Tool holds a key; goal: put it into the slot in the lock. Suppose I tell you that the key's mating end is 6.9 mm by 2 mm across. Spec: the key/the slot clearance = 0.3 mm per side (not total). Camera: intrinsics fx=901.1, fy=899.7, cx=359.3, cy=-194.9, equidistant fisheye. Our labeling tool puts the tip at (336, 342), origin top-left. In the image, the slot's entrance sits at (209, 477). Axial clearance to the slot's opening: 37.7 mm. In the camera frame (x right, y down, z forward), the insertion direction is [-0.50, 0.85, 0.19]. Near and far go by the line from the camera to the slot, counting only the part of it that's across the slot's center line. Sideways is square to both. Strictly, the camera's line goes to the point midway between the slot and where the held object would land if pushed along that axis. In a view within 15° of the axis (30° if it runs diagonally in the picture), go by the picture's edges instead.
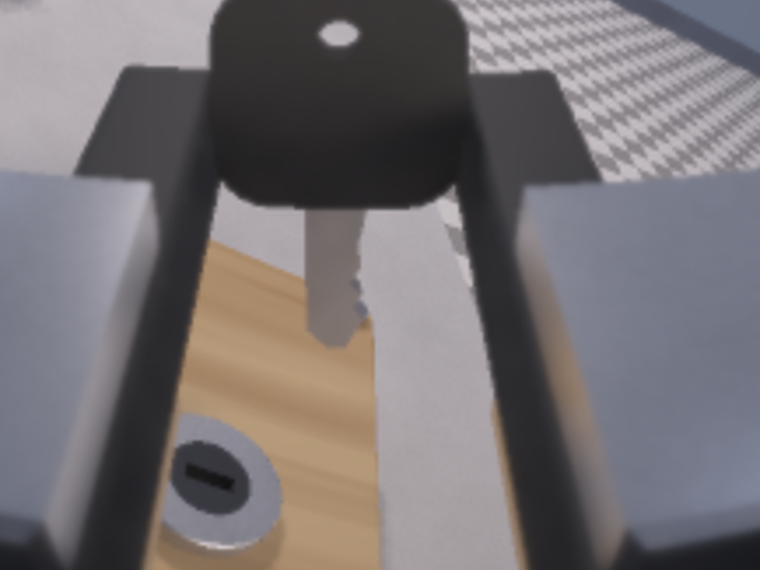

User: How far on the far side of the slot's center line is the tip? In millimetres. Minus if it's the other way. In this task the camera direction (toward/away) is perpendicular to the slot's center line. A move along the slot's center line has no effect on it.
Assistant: -1.3

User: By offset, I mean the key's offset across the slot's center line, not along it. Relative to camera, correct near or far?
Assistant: Far

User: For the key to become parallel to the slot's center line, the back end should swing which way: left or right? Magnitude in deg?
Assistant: 26° right

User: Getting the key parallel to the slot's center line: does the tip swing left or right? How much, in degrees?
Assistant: 26° left
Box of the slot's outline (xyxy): [184, 462, 234, 492]
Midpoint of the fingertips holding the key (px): (338, 127)
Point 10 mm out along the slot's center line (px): (239, 446)
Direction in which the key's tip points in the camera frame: [-0.02, 0.98, 0.19]
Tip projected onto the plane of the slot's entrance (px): (206, 483)
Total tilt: 29°
